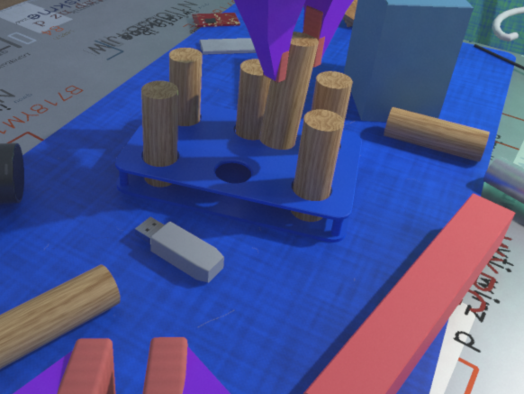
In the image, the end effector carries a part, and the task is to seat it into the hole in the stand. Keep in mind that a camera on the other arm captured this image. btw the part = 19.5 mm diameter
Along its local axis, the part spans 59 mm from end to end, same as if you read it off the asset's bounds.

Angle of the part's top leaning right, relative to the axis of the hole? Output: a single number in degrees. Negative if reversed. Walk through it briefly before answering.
Bottom at (277, 140)
50 mm back along its center line: (295, 54)
If it were straight, that would be at (287, 57)
The difference has a component of 7.6 px right
At about 2.03 px/mm, that's 7.6 / 2.03 = 3.7 mm
Its top leans asin(3.7 / 50) = 4° that way, so its bottom points left
Final answer: 4
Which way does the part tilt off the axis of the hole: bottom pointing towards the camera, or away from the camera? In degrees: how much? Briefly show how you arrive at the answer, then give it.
Bottom at (277, 140)
50 mm back along its center line: (295, 54)
If it were straight, that would be at (287, 57)
The difference has a component of 3.6 px away from the camera
At about 0.9 px/mm, that's 3.6 / 0.9 = 4.0 mm
Its top leans asin(4.0 / 50) = 5° that way, so its bottom points towards the camera
Final answer: Towards, 5 deg
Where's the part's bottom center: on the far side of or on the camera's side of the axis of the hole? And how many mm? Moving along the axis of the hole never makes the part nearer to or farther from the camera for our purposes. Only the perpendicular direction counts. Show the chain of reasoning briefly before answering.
Bottom at (277, 140), hole at (233, 170)
Gap along the axis ≈ 17.4 mm
Pushed straight in, it lands at (273, 165)
Its miss has a component of 9.8 px away from the camera
Scale that way ≈ 1.09 px/mm
Offset = 9.8 / 1.09 = 9.0 mm
Final answer: Far side, 9.0 mm
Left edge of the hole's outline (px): (215, 168)
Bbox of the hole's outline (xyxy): [215, 159, 251, 182]
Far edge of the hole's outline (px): (235, 159)
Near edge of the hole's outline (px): (231, 182)
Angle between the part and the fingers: 6 deg
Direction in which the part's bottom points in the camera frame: [-0.11, 0.85, 0.51]
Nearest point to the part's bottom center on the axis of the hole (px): (235, 145)
